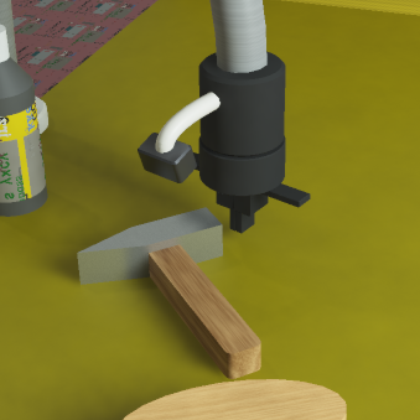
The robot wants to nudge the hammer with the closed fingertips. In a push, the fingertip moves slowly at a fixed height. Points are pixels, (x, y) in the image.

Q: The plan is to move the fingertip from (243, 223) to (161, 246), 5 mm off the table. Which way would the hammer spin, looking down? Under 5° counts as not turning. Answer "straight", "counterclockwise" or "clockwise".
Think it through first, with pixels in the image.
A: In the image, it goes mostly left.
The center of mass is at (164, 250). Projected to the push's height, it's at (165, 260).
The push's line passes above the center of mass.
Pushing left, above the center of mass, turns it counterclockwise.
Answer: counterclockwise
